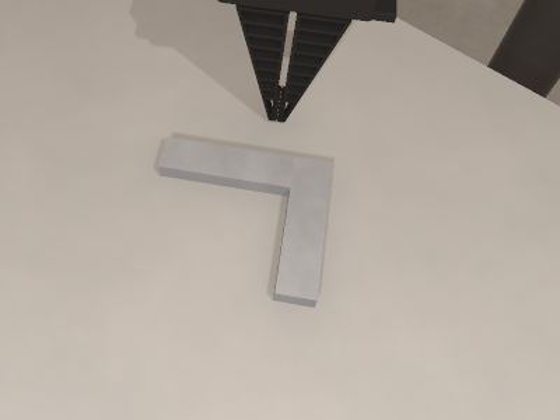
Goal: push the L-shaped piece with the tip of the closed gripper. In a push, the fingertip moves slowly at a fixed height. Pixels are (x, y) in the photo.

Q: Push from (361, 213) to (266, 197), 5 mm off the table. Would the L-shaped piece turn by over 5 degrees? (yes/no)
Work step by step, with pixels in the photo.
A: In the photo, it goes mostly left.
The center of mass is at (267, 198).
The push's line passes through the center of mass.
Pushing left, through the center of mass, slides it with almost no turn.
Answer: no
